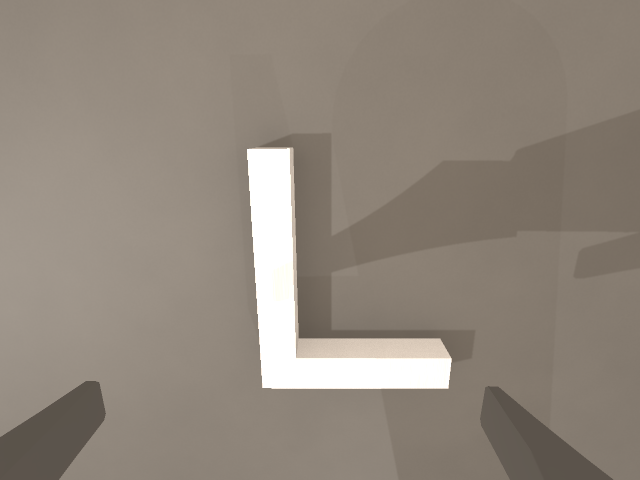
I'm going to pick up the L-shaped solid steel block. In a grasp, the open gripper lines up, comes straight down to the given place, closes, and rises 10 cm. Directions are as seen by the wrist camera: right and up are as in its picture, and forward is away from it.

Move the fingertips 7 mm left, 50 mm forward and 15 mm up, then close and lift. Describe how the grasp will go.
It's held firmly, and lifts cleanly.

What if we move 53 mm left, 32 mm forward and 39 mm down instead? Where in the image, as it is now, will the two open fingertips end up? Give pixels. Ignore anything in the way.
(10, 466) and (291, 471)

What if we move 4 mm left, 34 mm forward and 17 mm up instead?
(150, 310) and (428, 313)
